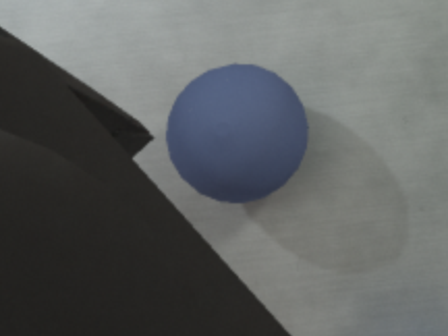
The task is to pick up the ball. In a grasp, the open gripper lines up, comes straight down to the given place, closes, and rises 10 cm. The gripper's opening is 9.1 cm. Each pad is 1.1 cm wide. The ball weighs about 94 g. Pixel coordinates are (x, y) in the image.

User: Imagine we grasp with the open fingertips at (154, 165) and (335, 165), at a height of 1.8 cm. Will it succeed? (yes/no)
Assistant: yes
